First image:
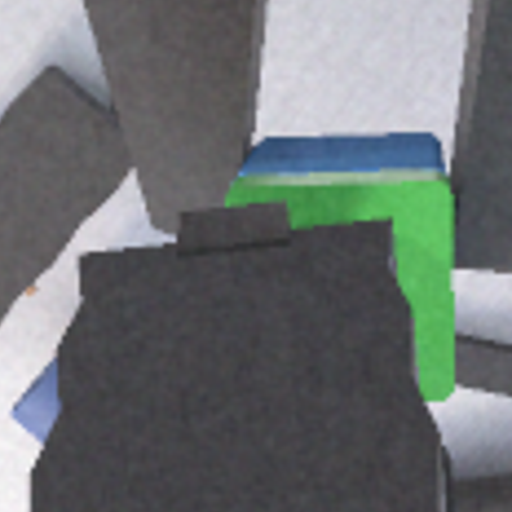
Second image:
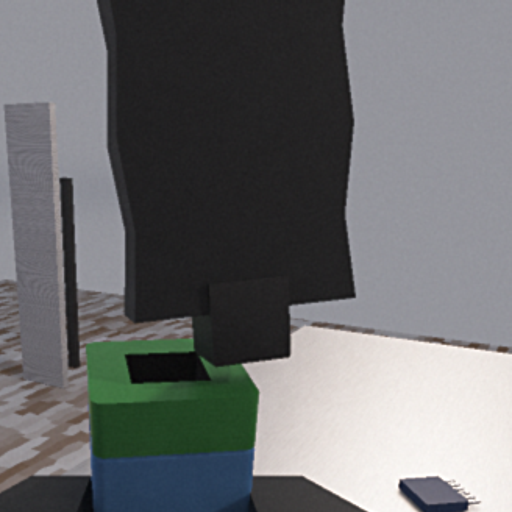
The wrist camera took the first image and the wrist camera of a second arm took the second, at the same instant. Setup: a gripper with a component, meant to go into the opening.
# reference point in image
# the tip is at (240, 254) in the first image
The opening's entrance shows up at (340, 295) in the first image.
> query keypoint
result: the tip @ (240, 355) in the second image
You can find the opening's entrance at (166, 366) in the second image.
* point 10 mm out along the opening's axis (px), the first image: (336, 325)
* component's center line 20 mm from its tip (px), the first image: (240, 368)
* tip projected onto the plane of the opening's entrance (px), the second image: (239, 378)
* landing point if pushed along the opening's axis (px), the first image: (242, 247)

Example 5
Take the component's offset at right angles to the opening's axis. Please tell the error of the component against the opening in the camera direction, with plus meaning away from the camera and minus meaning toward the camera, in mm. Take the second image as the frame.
-2 mm

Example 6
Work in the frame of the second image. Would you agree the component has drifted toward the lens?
Yes

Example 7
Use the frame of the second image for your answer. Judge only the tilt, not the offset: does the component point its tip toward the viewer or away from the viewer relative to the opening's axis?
toward

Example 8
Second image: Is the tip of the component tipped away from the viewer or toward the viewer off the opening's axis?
toward

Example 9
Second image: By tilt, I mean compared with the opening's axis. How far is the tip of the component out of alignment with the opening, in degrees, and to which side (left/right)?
6 degrees, right

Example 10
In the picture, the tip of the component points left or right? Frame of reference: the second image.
right

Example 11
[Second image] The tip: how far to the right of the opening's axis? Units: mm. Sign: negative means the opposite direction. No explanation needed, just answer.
8

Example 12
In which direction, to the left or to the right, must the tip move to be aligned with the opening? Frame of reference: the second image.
left

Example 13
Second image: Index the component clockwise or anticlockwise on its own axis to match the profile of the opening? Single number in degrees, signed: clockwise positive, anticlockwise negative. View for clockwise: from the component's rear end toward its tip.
4

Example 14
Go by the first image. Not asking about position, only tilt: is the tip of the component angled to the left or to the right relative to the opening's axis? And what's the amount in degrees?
left, 5°

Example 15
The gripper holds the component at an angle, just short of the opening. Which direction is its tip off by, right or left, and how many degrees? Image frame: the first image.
Left, 5 degrees

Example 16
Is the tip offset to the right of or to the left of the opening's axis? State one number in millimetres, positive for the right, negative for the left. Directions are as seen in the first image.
-7

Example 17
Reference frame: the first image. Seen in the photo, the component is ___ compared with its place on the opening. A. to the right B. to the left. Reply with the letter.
B

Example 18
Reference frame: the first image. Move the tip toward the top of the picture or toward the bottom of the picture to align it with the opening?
down

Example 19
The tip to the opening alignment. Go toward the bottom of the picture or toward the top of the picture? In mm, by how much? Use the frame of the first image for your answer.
down, 4 mm
